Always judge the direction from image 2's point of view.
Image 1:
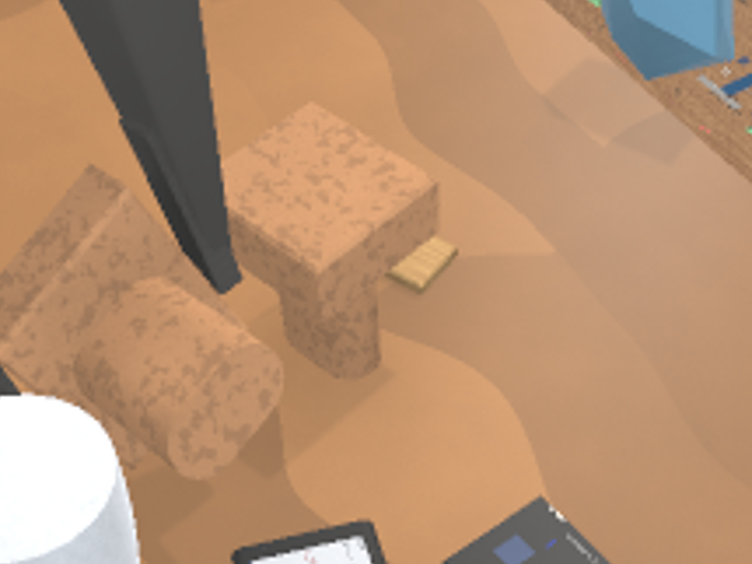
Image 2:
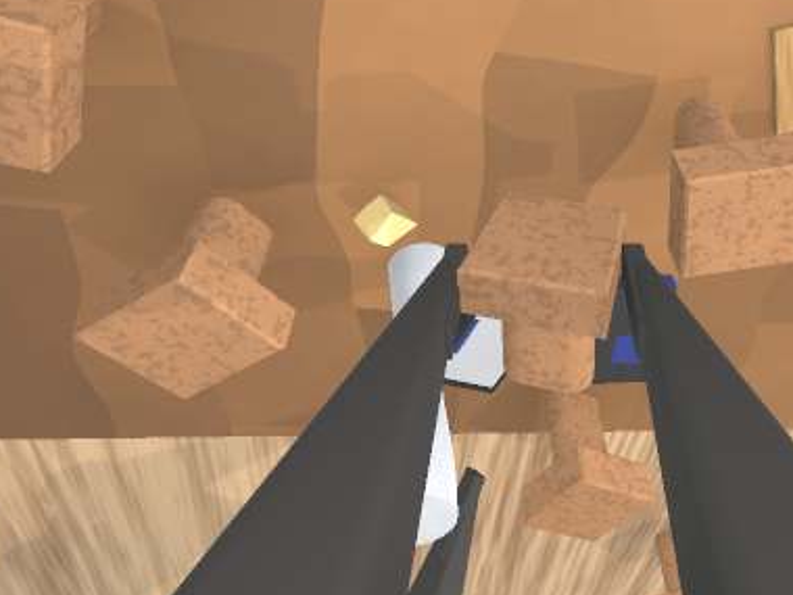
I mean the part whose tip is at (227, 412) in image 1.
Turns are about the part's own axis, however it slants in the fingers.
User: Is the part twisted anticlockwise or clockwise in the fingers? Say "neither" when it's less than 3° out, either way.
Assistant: Clockwise
